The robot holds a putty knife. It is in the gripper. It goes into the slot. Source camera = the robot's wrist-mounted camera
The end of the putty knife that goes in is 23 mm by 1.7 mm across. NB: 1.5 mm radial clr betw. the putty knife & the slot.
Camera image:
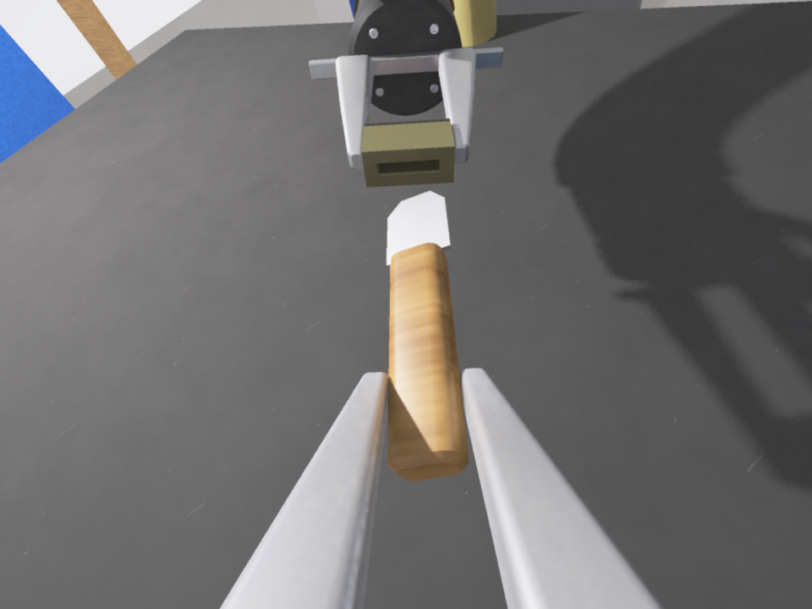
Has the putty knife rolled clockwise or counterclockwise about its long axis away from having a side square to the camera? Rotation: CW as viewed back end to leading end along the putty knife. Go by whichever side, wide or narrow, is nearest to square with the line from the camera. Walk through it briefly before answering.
Across its leading end, its midline runs from [401, 202] to [430, 191]
Square to the camera, that would run from [400, 197] to [431, 196]
So it's rolled about 20° counterclockwise
So: counterclockwise
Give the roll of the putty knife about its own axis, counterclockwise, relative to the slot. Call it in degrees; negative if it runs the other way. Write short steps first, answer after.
Across its leading end, its midline runs from [401, 202] to [430, 191]
Matched to the slot, that would run from [400, 197] to [431, 196]
So it's rolled about 20° counterclockwise
So: 20
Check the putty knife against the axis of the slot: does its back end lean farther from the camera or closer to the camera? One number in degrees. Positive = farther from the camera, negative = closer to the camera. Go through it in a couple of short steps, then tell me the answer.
Leading end at [415, 197]
50 mm back along its center line: [420, 293]
If it were straight, that would be at [420, 293]
The difference has a component of 0.0 px closer to the camera
At about 2.11 px/mm, that's 0.0 / 2.11 = 0.0 mm
Its back end leans asin(0.0 / 50) = 0° that way
So: 0
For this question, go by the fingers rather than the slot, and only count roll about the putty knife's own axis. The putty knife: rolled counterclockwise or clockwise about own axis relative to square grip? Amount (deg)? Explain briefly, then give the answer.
Across its leading end, its midline runs from [401, 202] to [430, 191]
Square in the fingers, that would run from [400, 197] to [431, 196]
So it's rolled about 20° counterclockwise
So: 20° counterclockwise
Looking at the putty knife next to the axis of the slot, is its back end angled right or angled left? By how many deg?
0°
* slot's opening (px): [408, 167]
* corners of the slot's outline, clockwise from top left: [377, 164], [439, 160], [439, 171], [378, 174]
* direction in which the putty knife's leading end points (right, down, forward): [-0.01, -0.77, 0.64]
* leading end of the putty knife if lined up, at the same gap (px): [409, 196]
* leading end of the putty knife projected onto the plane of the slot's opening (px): [414, 168]
